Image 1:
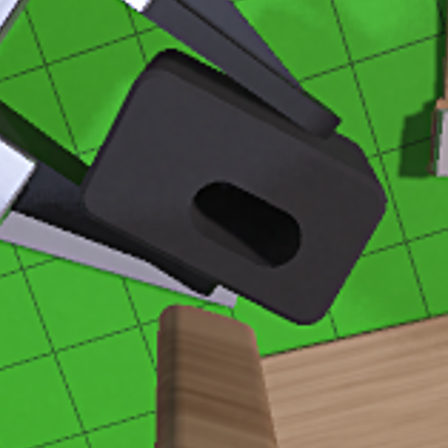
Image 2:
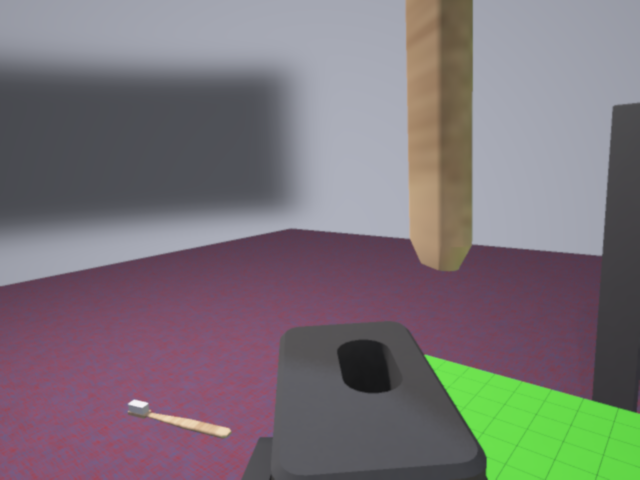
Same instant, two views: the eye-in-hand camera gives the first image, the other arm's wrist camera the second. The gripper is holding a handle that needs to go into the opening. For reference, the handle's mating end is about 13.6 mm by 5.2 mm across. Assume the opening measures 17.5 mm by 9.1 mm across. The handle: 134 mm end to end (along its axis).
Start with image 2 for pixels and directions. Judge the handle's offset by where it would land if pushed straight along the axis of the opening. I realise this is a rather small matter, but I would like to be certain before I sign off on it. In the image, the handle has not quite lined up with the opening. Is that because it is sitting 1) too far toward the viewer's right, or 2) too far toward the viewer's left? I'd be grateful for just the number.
1

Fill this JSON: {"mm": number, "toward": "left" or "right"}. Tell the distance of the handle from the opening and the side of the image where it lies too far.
{"mm": 11.1, "toward": "right"}

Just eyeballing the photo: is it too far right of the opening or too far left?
It's too far right.

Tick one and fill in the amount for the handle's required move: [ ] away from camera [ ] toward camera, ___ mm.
Toward camera, 2.7 mm

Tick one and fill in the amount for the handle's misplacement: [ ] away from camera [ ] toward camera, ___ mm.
Away from camera, 2.7 mm

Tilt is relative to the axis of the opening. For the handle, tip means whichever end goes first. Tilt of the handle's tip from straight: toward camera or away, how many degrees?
Toward, 4°

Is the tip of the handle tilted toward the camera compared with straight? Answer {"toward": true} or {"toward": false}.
{"toward": true}
